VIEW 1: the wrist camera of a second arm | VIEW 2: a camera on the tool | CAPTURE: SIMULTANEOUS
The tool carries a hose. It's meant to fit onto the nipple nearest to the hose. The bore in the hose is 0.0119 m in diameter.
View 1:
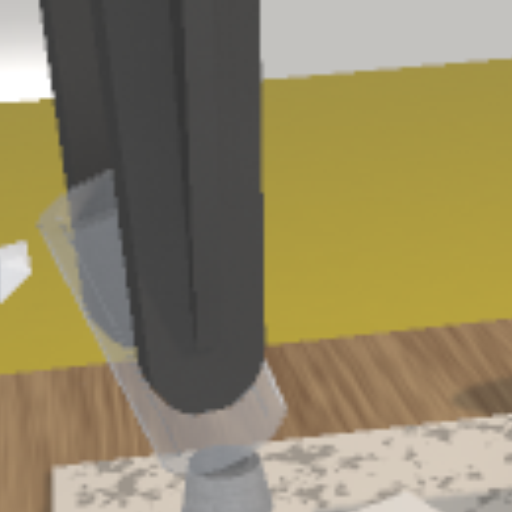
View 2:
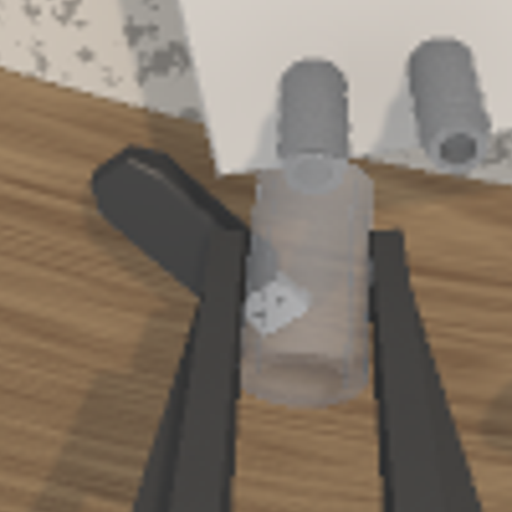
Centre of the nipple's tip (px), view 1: (224, 461)
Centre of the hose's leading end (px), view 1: (222, 432)
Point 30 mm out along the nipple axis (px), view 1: (207, 230)
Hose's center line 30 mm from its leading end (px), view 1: (120, 224)
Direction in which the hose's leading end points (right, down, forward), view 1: [0.39, 0.86, 0.34]
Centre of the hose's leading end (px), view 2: (314, 185)
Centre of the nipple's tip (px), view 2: (314, 172)
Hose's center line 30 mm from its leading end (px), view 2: (303, 355)
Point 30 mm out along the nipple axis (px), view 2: (315, 291)
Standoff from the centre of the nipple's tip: 3.9 mm
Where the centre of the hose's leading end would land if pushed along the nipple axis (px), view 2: (314, 172)
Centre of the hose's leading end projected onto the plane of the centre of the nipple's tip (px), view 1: (224, 461)
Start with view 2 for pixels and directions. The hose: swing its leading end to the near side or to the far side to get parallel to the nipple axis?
Far side
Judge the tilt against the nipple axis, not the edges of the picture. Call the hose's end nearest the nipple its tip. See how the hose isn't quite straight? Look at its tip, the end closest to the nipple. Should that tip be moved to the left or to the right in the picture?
Left
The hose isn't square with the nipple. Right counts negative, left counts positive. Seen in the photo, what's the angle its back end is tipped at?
3°
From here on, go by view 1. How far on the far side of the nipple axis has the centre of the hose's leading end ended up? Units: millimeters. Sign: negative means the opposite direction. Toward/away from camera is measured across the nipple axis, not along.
0.0
